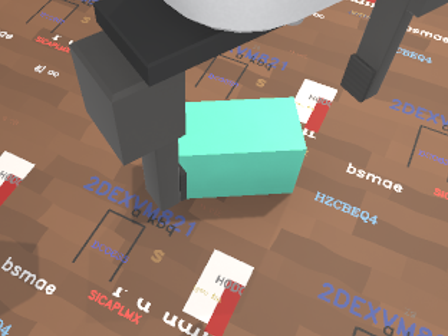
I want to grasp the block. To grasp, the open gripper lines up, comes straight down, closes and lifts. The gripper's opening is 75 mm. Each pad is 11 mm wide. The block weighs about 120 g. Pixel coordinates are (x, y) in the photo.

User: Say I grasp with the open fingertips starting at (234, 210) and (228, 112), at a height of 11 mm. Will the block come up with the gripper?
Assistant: Yes.
